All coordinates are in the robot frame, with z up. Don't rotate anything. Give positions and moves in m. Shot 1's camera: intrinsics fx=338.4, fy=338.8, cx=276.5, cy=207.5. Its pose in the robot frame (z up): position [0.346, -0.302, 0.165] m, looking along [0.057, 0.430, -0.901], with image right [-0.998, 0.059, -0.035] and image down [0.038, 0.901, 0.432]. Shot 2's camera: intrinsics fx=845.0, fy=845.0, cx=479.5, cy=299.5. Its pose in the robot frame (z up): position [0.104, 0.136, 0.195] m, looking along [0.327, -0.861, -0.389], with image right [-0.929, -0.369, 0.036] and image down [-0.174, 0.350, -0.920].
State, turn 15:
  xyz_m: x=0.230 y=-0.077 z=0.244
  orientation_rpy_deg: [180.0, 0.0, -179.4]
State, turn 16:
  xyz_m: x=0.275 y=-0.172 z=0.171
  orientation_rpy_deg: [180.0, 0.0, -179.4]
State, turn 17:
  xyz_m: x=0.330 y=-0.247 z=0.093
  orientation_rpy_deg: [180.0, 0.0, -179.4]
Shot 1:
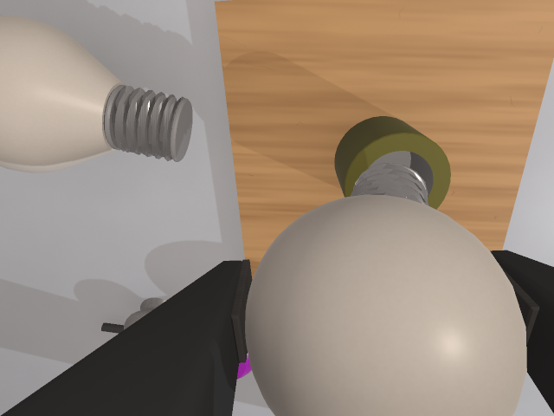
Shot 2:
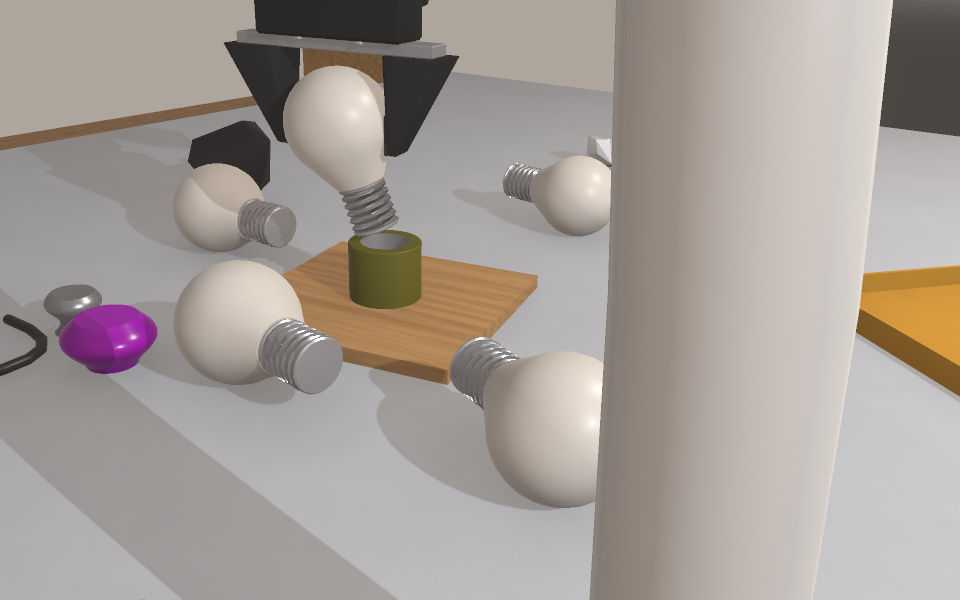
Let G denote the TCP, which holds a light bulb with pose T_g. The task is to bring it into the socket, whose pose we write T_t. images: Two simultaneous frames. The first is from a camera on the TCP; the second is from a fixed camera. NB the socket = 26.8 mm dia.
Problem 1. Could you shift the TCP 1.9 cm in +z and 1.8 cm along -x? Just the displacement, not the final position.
x=-0.018 y=0.000 z=0.019
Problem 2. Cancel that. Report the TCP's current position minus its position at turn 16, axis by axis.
x=0.055 y=-0.075 z=-0.078
